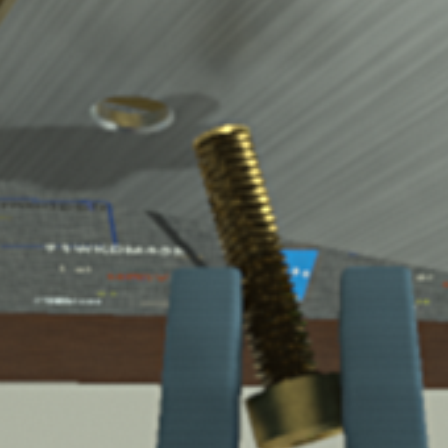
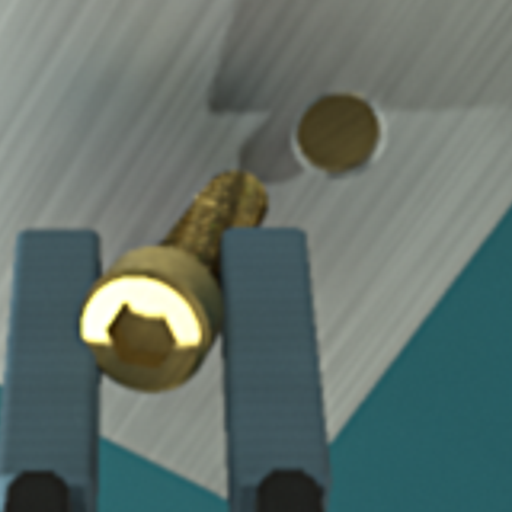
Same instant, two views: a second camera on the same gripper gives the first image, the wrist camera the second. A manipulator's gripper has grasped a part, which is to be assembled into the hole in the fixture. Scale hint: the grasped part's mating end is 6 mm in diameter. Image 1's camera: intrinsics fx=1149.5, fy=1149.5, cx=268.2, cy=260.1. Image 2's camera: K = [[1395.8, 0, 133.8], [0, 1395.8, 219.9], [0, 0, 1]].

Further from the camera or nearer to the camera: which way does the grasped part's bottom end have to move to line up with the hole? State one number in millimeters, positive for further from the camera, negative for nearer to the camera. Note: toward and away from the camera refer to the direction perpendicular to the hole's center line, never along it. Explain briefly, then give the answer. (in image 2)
Image 2: tip at [236, 201], hole at [339, 135]
Image 1: tip at [220, 137], hole at [132, 115]
Let g be the gap along the axis, d the offset away from image 2's camera, and s the offset to the right in image 2
s ≈ -10.1 mm
In image 2 it looks 2.4 mm out along the axis: 0.37 g + 0.92 d + 0.1 s = 2.4
In image 1 it looks 1.6 mm out along the axis: 0.9 g - 0.41 d + 0.17 s = 1.6
Solving: g = 4.5 mm, d = 1.9 mm
Final answer: -1.9
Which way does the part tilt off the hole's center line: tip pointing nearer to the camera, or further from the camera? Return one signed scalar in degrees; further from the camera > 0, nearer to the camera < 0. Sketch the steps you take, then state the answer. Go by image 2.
Tip at [236, 201]
30 mm back along its center line: [142, 332]
If it were straight, that would be at [260, 371]
The difference has a component of 56.2 px nearer to the camera
At about 12.92 px/mm, that's 56.2 / 12.92 = 4.3 mm
Its back end leans asin(4.3 / 30) = 8° that way, so its tip points further from the camera
Final answer: 8
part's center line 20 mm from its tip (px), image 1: [276, 331]
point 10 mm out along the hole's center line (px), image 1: [128, 205]
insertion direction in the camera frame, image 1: [0.00, -0.94, 0.33]
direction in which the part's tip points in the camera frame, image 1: [-0.27, -0.93, 0.25]
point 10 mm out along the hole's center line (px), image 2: [353, 177]
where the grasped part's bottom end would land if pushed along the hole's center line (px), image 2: [233, 181]
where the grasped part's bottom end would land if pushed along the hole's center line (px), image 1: [221, 94]
